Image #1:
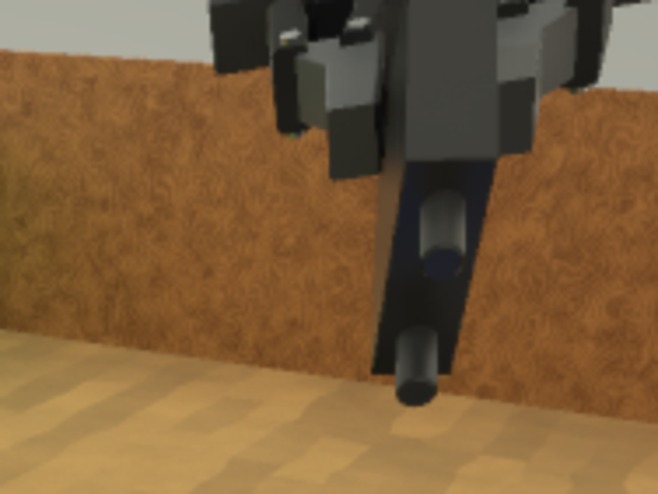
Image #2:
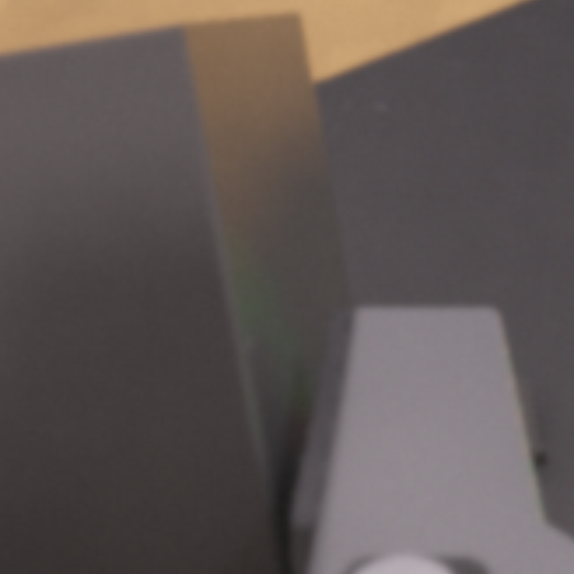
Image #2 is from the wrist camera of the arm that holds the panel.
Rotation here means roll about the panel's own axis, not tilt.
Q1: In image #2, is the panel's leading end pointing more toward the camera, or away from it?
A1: away
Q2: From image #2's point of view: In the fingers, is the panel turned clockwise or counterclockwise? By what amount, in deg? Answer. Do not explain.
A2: counterclockwise, 9°
